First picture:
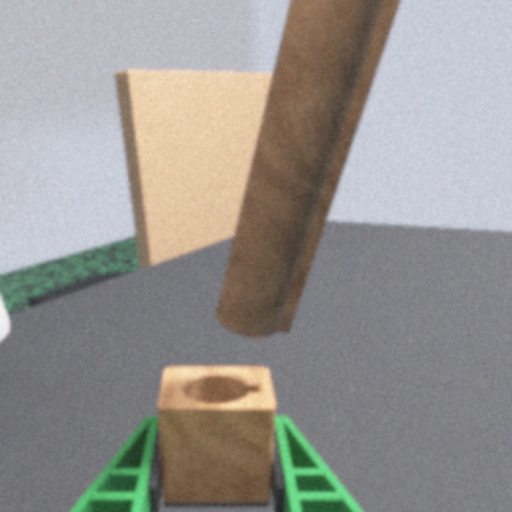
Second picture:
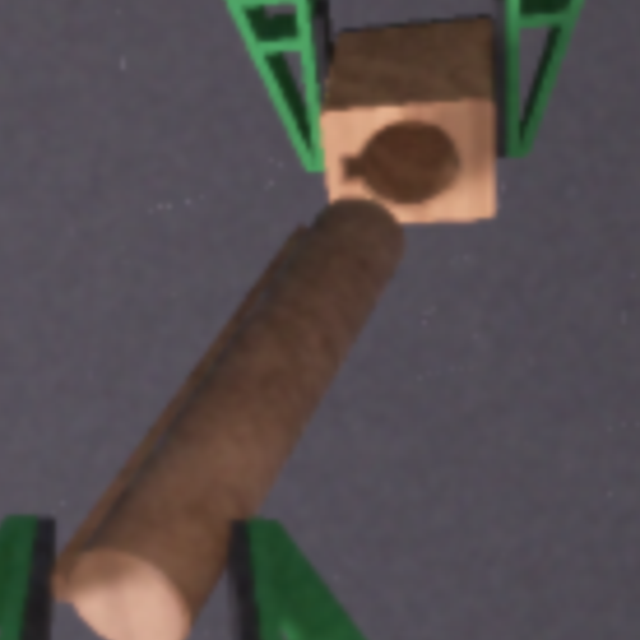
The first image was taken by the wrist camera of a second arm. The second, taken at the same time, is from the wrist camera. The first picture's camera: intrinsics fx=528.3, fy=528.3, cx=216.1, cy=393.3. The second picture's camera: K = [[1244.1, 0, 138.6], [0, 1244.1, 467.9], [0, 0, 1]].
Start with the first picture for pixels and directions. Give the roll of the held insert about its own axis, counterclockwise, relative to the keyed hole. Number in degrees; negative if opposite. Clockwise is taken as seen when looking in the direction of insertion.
0
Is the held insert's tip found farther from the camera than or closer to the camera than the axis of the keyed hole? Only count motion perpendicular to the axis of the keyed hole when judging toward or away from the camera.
Farther
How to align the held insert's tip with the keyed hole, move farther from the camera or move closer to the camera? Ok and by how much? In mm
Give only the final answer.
3.0 mm closer
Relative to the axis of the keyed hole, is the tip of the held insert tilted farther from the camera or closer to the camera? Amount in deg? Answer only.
7 deg farther
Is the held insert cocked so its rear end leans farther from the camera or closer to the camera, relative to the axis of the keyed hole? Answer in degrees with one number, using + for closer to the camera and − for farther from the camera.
7
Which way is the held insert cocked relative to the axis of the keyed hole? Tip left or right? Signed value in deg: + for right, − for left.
-12
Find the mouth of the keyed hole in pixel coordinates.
(216, 386)
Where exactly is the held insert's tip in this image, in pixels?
(246, 322)
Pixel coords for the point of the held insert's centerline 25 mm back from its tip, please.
(275, 217)
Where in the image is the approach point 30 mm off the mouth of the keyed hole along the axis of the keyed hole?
(216, 263)
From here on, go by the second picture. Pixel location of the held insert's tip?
(359, 238)
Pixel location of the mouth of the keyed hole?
(408, 166)
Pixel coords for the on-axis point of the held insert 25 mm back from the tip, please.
(307, 320)
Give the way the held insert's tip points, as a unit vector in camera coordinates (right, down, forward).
[0.42, -0.60, 0.68]
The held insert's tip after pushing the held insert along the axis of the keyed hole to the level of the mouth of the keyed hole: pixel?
(366, 183)
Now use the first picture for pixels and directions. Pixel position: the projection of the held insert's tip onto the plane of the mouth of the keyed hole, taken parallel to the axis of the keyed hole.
(244, 381)
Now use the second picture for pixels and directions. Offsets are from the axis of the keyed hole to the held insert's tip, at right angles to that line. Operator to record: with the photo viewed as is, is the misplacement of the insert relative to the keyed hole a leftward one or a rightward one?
Leftward
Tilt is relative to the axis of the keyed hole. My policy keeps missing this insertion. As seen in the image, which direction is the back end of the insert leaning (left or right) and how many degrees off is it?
Left, 13 degrees
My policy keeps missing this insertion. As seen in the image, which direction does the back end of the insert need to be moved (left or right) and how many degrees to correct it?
Right, 13 degrees
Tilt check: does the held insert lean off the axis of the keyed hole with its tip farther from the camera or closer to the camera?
Farther
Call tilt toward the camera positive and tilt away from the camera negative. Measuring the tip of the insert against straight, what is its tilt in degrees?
-6°
